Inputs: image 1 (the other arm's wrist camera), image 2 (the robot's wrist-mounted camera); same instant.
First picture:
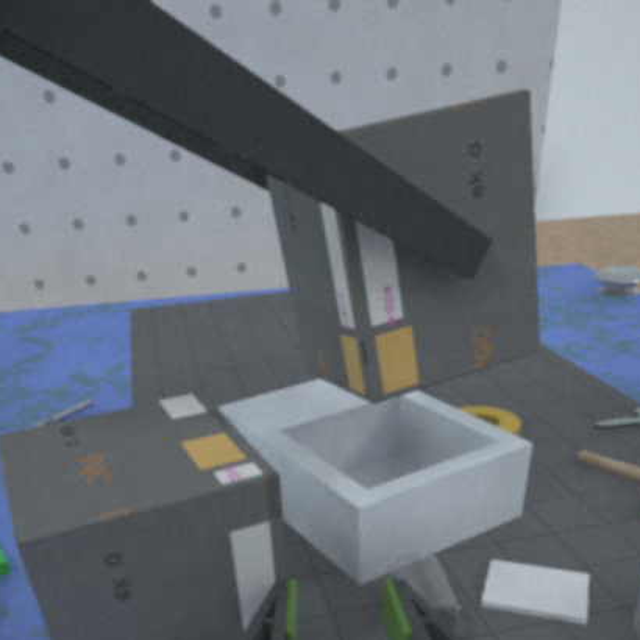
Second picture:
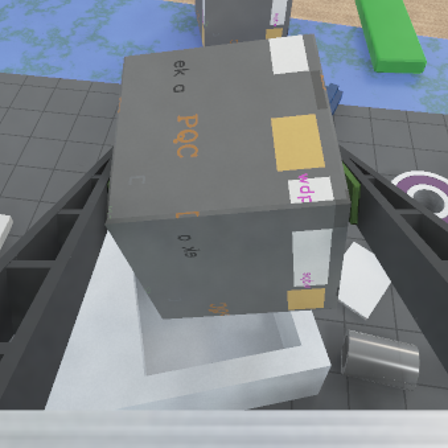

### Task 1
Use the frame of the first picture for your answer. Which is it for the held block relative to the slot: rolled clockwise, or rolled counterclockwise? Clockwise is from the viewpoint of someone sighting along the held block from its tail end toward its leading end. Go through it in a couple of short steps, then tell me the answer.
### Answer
Across its leading end, its midline runs from (338, 387) to (485, 341)
Matched to the slot, that would run from (345, 389) to (476, 340)
So it's rolled about 11° clockwise
Answer: Clockwise
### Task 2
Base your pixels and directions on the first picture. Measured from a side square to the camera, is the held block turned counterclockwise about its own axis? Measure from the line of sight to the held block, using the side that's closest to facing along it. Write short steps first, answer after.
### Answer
Across its leading end, its midline runs from (338, 387) to (485, 341)
Square to the camera, that would run from (332, 378) to (499, 348)
So it's rolled about 26° counterclockwise
Answer: Yes
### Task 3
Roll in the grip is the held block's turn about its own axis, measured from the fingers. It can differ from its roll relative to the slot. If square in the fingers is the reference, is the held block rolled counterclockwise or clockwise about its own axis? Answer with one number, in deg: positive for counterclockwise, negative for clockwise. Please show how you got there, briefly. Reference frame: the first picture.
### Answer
Across its leading end, its midline runs from (338, 387) to (485, 341)
Square in the fingers, that would run from (338, 387) to (486, 341)
So it's rolled about 0°
Answer: 0
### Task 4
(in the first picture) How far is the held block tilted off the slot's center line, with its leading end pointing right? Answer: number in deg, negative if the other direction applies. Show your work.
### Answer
Leading end at (413, 363)
50 mm back along its center line: (392, 200)
If it were straight, that would be at (420, 198)
The difference has a component of 27.8 px left
At about 3.37 px/mm, that's 27.8 / 3.37 = 8.2 mm
Its tail end leans asin(8.2 / 50) = 9° that way, so its leading end points right
Answer: 9
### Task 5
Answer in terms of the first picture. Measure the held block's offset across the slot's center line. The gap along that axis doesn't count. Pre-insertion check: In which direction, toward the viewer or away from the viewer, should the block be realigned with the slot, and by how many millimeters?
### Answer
Away from the viewer, 9.0 mm
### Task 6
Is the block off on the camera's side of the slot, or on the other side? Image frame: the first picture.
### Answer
the camera's side
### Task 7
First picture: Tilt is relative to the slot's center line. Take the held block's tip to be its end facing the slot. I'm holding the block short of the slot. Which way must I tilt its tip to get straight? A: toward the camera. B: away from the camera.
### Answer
B
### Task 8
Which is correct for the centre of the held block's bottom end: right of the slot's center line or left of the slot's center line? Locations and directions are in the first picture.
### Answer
Right
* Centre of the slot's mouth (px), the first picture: (385, 435)
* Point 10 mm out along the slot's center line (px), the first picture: (385, 410)
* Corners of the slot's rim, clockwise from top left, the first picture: (279, 430), (398, 394), (498, 441), (367, 489)
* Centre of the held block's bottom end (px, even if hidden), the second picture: (243, 236)
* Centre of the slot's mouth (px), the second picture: (208, 287)
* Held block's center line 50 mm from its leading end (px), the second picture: (228, 158)
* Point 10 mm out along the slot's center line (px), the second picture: (208, 275)
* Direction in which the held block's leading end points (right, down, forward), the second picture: [0.15, 0.61, 0.77]
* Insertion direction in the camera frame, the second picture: [0.00, 0.70, 0.71]
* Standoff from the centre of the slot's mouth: 30.7 mm
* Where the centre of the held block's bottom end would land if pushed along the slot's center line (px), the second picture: (238, 278)
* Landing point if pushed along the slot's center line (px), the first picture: (410, 446)
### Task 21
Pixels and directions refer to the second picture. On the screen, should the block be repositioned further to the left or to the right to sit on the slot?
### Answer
It should be repositioned further to the left.
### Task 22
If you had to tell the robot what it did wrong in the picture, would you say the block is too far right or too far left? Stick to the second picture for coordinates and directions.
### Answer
I'd say it's too far right.
